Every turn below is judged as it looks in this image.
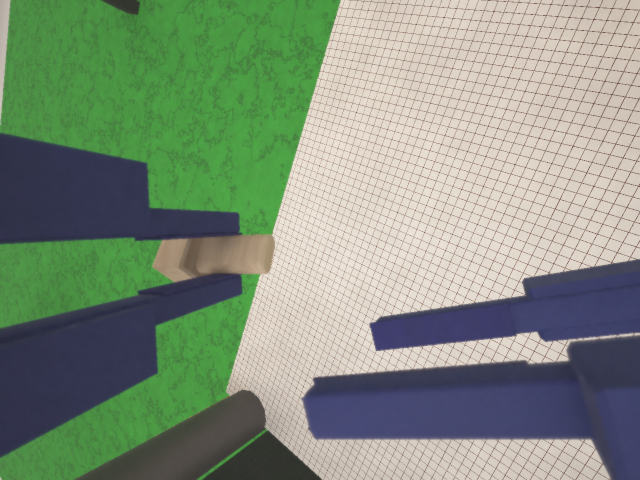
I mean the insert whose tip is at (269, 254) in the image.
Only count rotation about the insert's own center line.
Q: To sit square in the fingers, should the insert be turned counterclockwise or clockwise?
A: Counterclockwise
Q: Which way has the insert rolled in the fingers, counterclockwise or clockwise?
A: Clockwise
